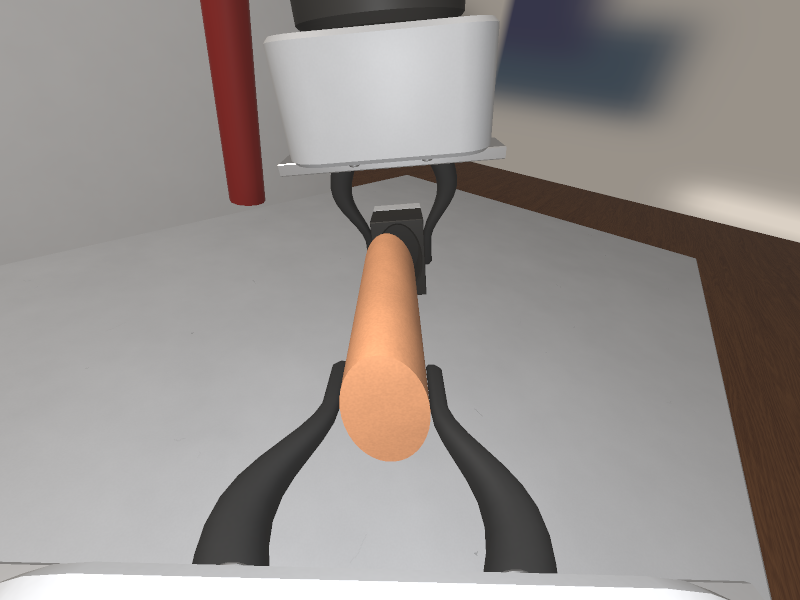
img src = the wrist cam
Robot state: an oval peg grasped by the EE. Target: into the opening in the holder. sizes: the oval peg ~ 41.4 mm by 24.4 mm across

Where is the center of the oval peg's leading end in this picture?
[390, 273]
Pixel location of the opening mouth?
[399, 260]
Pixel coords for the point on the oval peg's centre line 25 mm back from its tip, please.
[389, 298]
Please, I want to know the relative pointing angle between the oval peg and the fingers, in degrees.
2.9
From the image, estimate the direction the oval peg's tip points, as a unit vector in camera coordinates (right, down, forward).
[-0.01, -0.50, 0.86]
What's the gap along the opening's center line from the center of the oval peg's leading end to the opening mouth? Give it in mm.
30.0 mm
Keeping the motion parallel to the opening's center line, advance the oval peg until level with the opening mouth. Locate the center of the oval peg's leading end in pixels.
[391, 252]
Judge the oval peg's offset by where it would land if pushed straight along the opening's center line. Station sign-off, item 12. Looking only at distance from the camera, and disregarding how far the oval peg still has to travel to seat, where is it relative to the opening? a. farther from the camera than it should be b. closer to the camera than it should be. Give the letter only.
b
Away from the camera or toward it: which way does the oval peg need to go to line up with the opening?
away
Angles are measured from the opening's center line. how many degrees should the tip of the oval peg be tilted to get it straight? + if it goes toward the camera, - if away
-2.8°
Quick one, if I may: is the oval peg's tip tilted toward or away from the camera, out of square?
Toward
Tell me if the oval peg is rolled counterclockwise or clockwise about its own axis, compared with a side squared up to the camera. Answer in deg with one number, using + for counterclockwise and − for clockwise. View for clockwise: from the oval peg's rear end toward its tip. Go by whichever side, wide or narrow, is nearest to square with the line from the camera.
8.1
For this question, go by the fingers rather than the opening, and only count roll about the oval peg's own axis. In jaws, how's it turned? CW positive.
-8.6°
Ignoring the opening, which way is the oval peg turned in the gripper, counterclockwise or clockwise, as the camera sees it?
It's turned counterclockwise in the gripper.
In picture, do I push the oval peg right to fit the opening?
Yes
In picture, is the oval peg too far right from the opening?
No
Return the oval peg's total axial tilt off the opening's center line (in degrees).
2.9
